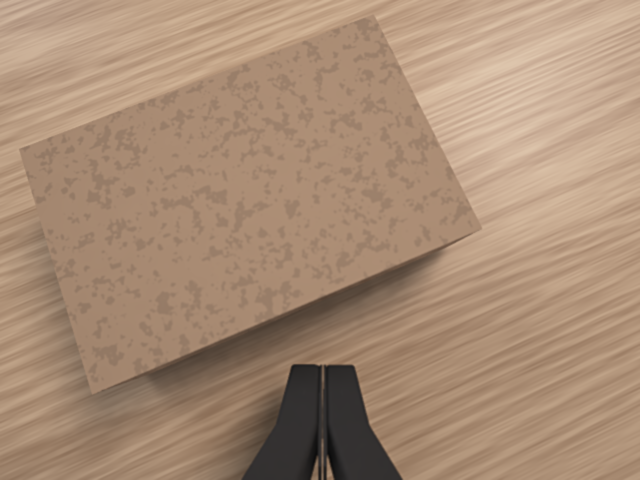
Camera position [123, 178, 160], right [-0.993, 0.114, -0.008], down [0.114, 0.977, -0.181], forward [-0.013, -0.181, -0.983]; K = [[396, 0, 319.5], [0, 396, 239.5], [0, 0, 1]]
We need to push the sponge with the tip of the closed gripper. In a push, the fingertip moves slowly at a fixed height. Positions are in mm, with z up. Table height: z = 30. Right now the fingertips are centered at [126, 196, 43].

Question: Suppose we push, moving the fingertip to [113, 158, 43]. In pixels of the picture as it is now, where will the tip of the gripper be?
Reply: [349, 242]

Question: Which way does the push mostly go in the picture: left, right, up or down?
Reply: up

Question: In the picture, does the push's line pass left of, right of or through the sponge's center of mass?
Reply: Right of it

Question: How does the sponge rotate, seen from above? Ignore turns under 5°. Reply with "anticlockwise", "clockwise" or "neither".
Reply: anticlockwise

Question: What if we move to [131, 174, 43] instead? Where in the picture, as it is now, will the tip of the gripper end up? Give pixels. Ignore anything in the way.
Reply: [295, 301]
